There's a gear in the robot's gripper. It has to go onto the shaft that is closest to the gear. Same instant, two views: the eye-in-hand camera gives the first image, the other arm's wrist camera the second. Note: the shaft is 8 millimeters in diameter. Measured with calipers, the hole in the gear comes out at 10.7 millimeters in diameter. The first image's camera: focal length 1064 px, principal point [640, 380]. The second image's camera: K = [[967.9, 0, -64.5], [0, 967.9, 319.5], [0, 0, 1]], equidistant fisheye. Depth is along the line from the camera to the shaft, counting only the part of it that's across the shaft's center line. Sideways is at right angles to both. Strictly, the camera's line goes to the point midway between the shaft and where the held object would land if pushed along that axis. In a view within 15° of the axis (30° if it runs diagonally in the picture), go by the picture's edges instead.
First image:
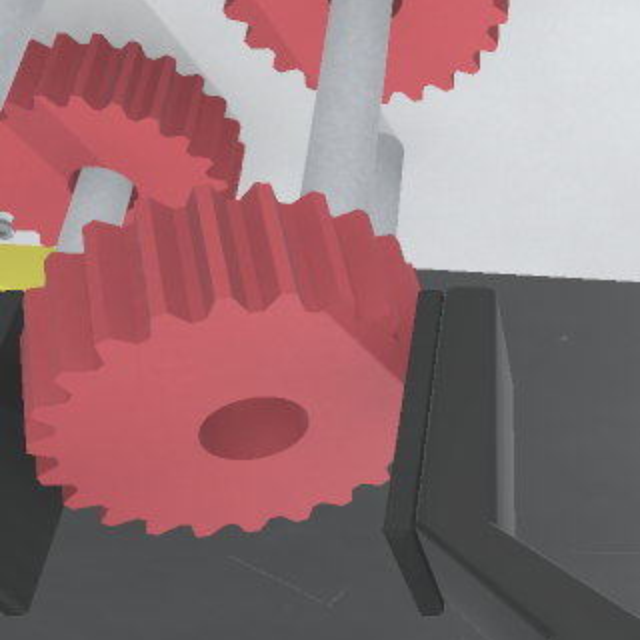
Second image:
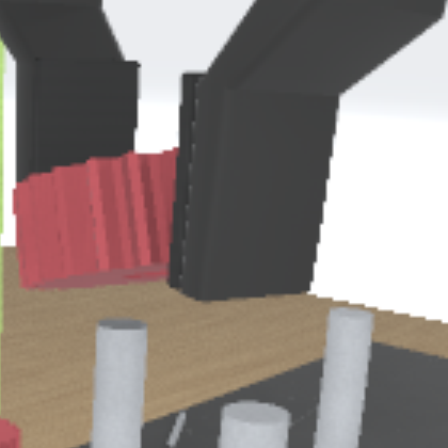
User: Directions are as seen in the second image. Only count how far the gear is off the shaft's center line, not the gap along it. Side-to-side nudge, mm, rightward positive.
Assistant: -4.9 mm

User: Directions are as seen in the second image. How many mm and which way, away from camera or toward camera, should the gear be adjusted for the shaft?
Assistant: 7.8 mm away from the camera.

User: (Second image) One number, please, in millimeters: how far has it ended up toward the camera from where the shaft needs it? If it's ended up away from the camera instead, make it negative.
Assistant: +7.8 mm

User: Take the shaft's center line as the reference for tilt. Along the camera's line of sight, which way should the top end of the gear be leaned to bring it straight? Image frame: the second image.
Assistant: Toward the camera

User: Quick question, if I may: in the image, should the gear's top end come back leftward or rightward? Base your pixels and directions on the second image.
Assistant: It should come back 9.0° rightward.
